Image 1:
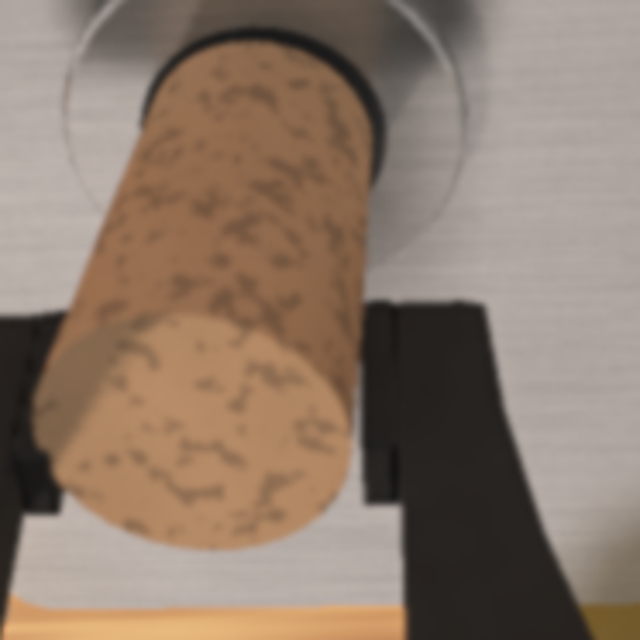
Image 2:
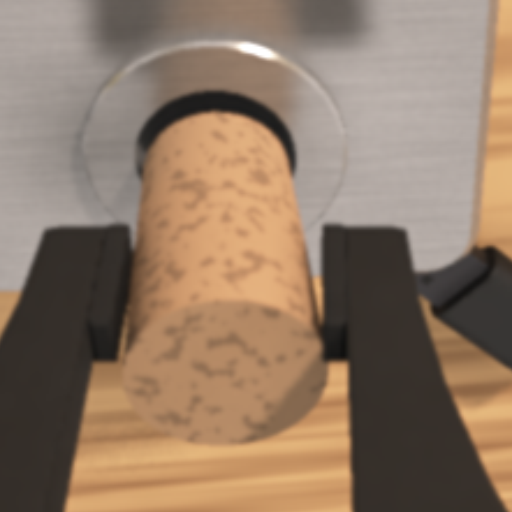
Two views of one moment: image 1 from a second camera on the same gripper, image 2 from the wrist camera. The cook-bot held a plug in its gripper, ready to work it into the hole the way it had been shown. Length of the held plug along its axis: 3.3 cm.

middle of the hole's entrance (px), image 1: (263, 136)
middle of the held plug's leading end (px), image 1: (260, 140)
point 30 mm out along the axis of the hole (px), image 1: (226, 395)
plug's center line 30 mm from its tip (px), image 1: (200, 404)
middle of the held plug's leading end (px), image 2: (216, 174)
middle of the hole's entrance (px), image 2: (215, 159)
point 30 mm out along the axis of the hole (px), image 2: (210, 335)
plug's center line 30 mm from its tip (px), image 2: (225, 353)
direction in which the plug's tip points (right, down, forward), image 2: [-0.09, -0.65, 0.76]
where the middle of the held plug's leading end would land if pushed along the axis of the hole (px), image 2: (216, 165)
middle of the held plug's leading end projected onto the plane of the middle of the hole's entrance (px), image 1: (261, 127)
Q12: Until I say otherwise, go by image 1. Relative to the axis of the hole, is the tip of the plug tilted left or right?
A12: right
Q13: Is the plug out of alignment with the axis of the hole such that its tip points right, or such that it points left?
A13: right
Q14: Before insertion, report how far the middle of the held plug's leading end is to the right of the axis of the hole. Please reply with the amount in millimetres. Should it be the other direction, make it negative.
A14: 0
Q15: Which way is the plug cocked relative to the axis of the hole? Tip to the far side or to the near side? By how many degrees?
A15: near side, 0.6°
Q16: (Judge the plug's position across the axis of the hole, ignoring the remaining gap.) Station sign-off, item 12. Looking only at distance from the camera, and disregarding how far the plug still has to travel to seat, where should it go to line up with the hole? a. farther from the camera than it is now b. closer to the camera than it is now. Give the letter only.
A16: a
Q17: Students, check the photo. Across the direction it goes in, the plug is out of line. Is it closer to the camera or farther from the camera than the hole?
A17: Closer
